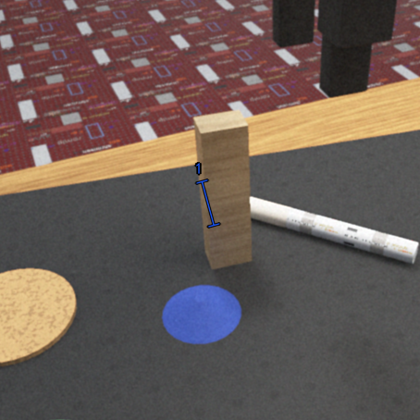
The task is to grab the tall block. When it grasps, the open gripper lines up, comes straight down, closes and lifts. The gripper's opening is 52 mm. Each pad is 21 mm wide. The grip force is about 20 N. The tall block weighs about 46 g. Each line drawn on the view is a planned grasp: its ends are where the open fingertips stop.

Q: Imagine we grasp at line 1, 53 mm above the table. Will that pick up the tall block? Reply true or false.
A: true
